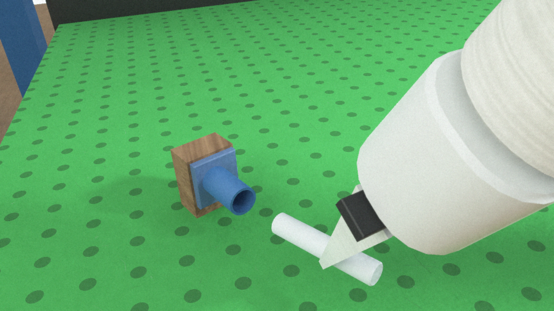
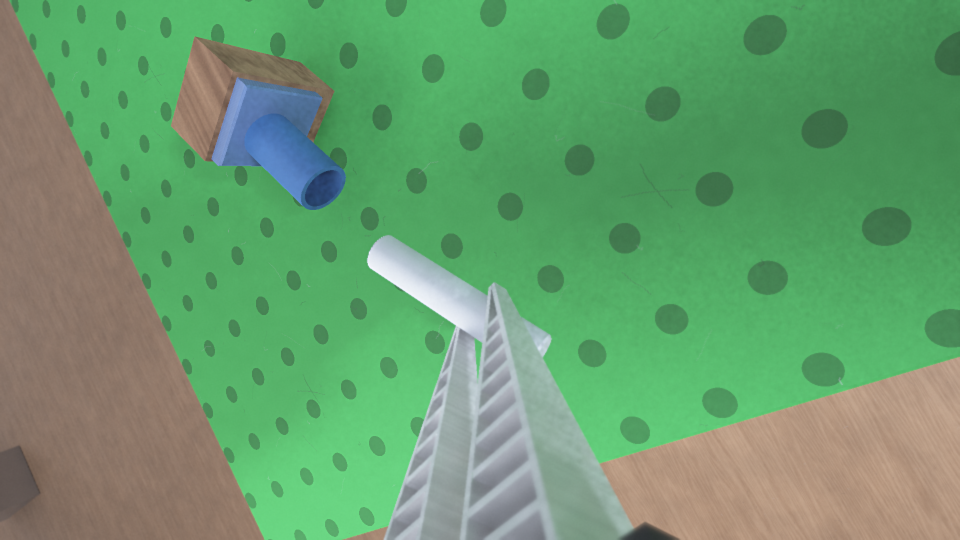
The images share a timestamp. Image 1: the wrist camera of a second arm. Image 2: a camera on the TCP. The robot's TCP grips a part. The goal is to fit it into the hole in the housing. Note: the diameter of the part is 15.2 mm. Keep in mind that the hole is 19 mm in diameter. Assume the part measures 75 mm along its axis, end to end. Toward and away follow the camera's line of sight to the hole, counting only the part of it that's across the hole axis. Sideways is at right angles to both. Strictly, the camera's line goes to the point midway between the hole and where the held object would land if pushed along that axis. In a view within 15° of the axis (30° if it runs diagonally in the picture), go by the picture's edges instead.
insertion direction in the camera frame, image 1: [-0.62, -0.38, 0.69]
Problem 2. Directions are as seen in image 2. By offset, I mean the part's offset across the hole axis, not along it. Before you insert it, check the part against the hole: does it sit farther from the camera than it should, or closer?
Closer
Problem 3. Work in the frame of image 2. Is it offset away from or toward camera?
Toward
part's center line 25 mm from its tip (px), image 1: [307, 238]
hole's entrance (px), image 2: [323, 188]
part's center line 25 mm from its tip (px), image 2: [428, 282]
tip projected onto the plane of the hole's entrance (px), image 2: [313, 188]
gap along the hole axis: 41.9 mm
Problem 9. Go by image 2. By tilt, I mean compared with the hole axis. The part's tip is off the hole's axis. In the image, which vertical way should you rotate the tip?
Up
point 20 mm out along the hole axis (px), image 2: [354, 216]
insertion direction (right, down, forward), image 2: [-0.72, -0.64, 0.27]
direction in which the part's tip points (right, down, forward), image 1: [-0.75, -0.31, 0.58]
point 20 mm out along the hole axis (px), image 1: [259, 214]
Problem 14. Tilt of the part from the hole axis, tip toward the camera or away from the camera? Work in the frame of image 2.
away
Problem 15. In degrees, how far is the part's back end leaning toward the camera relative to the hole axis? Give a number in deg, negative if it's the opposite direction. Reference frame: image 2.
6
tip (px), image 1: [278, 222]
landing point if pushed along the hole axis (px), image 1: [242, 195]
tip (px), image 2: [380, 251]
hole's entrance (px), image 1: [243, 201]
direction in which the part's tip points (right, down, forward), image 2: [-0.80, -0.49, 0.34]
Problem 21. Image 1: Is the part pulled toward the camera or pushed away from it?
pulled
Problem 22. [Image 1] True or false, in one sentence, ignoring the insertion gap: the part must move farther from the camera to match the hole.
True, it must move farther from the camera.
